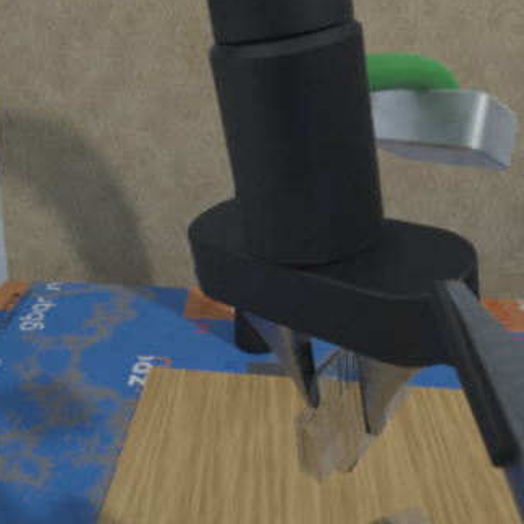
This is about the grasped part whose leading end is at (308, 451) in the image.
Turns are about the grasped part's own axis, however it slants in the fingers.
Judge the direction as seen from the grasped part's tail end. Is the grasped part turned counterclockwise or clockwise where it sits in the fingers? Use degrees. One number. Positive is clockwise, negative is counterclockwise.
-5.4
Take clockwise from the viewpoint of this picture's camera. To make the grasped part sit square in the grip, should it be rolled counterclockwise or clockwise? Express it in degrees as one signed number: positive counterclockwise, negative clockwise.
5.4
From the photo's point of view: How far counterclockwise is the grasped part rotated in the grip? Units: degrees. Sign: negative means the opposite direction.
-5.4
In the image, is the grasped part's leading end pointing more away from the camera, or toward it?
Toward
